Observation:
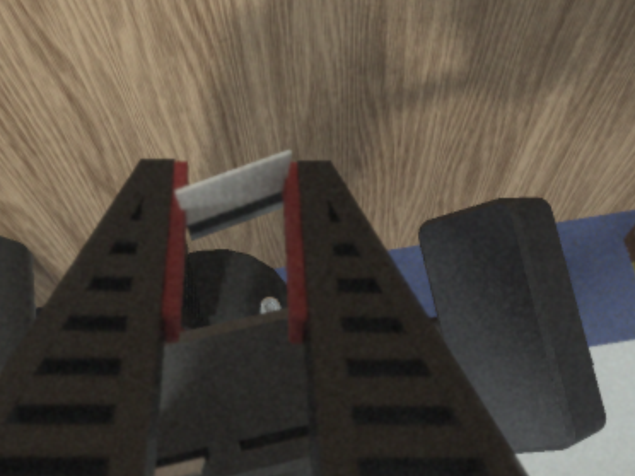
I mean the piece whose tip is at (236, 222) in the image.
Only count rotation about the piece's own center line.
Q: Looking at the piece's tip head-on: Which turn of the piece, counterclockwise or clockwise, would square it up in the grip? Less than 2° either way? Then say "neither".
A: counterclockwise
